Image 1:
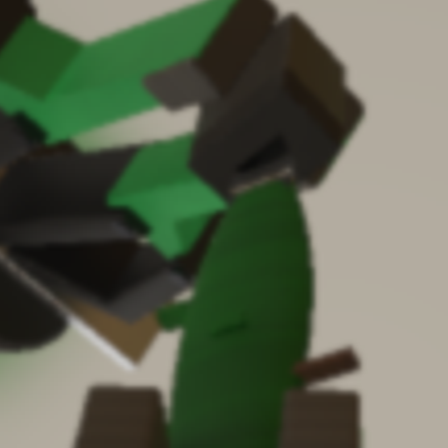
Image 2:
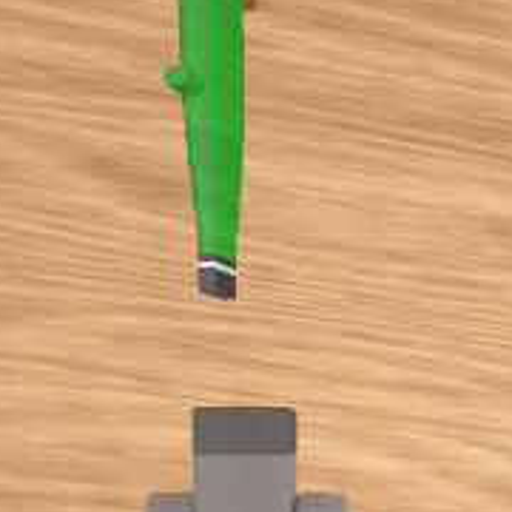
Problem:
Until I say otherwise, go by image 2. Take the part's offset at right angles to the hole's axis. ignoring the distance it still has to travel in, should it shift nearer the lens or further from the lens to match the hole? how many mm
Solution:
nearer the lens, 6.5 mm

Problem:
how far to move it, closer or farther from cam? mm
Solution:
closer, 6.5 mm

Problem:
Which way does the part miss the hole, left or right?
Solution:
left

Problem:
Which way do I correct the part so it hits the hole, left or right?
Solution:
right

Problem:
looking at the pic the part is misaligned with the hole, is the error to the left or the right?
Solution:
to the left
